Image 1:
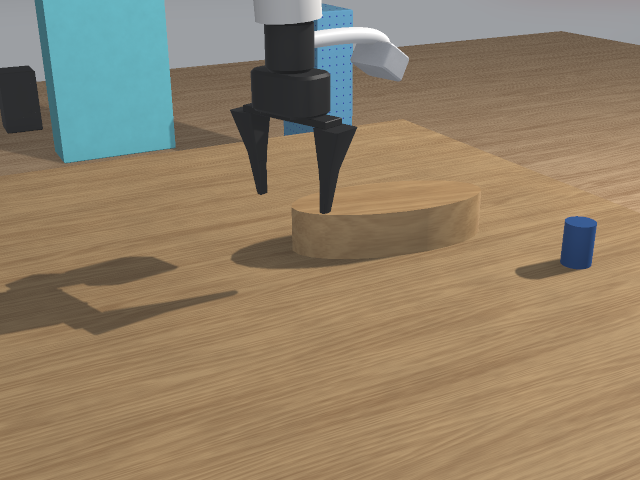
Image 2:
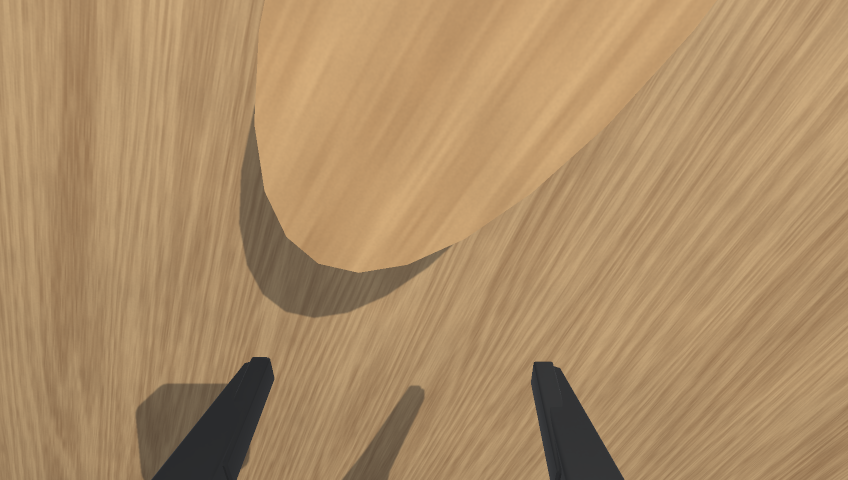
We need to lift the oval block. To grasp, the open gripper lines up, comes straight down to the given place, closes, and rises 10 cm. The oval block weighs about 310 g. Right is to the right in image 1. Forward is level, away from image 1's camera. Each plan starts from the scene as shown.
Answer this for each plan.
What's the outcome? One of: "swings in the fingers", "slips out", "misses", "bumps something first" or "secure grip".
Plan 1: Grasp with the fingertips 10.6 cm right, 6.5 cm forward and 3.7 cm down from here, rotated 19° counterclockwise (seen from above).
bumps something first
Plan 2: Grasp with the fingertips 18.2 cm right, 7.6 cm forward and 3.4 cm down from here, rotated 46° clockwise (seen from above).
slips out
